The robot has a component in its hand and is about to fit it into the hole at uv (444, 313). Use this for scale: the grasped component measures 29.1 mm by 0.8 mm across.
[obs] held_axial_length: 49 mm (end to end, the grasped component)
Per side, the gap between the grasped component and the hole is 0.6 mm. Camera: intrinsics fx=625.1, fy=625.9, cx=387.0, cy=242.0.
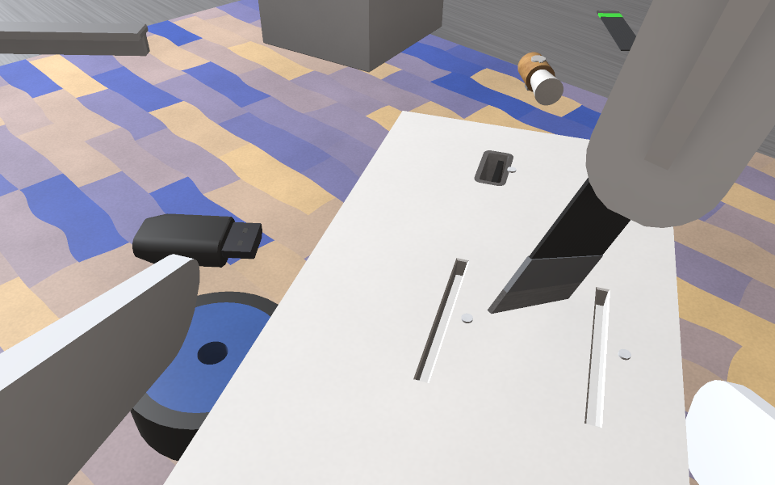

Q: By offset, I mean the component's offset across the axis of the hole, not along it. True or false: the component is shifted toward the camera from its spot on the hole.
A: True
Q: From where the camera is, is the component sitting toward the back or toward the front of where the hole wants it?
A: front
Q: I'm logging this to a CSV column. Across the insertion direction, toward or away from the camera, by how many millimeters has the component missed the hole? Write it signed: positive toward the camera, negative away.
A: 1.7
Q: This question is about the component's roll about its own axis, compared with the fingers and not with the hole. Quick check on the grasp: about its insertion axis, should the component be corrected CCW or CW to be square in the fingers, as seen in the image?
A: CCW
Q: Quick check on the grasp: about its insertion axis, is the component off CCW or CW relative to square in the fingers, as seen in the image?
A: CW
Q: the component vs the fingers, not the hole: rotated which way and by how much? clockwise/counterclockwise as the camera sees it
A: clockwise, 18.2°
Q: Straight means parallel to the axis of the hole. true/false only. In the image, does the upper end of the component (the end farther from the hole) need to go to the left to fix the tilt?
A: true
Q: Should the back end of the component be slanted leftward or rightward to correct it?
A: It should be slanted leftward.
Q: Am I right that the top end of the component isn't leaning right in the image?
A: No
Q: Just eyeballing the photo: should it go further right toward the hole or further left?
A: It should go further left.
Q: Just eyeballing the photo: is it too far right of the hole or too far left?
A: It's too far right.
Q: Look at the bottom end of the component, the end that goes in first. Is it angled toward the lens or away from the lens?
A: toward
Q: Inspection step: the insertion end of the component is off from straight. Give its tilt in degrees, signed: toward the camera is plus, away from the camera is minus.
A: 19.6°
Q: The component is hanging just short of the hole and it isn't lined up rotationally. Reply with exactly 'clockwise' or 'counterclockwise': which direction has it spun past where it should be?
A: clockwise
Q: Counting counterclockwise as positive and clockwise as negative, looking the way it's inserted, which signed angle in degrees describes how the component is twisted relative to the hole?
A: -30.4°
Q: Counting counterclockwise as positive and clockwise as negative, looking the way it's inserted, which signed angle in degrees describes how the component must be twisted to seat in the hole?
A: 30.4°
